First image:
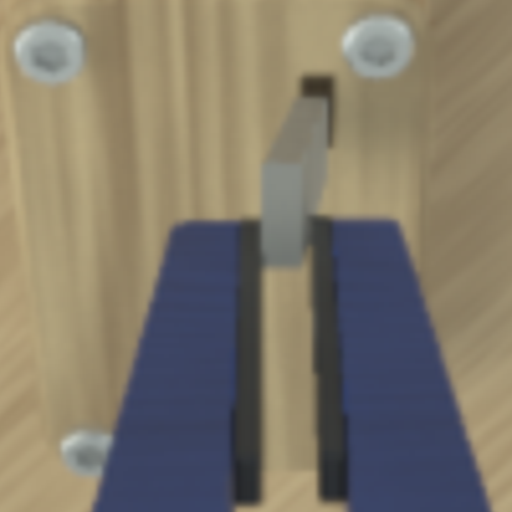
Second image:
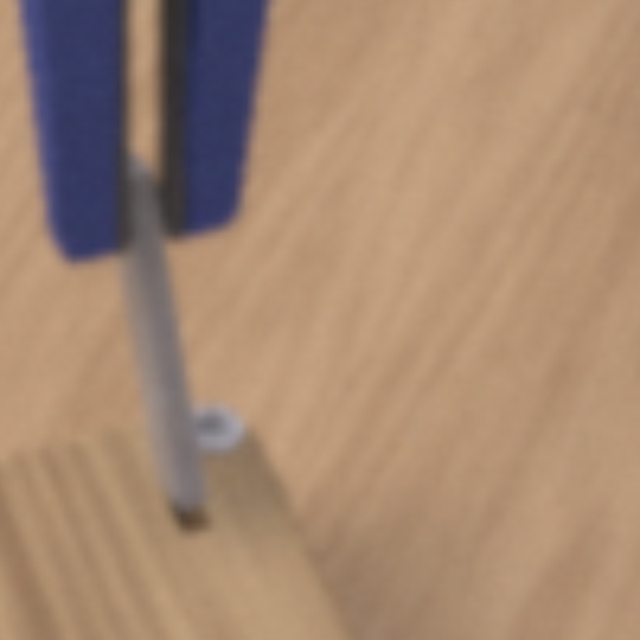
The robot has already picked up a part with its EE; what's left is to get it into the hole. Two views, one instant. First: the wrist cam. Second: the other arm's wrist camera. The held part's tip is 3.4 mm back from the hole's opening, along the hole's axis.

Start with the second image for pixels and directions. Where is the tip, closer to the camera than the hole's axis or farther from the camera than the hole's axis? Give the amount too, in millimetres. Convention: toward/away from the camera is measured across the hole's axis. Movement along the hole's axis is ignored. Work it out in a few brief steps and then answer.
The second image: tip at (182, 490), hole at (184, 502)
The first image: tip at (310, 140), hole at (318, 111)
Let g be the gap along the axis, d the offset away from the second image's camera, and s the offset to the right in the second image
s ≈ -0.4 mm
In the second image it looks 1.3 mm out along the axis: 0.67 g + 0.74 d = 1.3
In the first image it looks 2.6 mm out along the axis: 0.52 g - 0.78 d + 0.36 s = 2.6
Solving: g = 3.4 mm, d = -1.3 mm
Answer: 1.3 mm closer

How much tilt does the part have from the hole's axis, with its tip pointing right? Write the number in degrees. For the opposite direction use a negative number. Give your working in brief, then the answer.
Tip at (182, 490)
30 mm back along its center line: (133, 211)
If it were straight, that would be at (198, 268)
The difference has a component of 70.6 px left
At about 10.66 px/mm, that's 70.6 / 10.66 = 6.6 mm
Its rear end leans asin(6.6 / 30) = 13° that way, so its tip points right
Answer: 13

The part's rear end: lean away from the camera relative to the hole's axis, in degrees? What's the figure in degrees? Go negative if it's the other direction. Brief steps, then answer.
If it were straight, the part would be seen about 42° from end-on
It's seen about 62° from end-on
Its rear end leans 62 - 42 = 20° farther from the camera, so its tip points closer to the camera
Answer: 20
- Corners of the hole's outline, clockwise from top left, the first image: (300, 73), (336, 73), (336, 149), (301, 149)
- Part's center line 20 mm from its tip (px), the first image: (295, 179)
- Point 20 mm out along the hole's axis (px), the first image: (324, 232)
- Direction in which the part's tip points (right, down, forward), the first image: [0.06, -0.20, 0.98]
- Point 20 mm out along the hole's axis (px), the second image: (195, 363)
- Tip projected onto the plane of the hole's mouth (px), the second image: (180, 512)
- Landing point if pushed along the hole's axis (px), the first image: (309, 121)
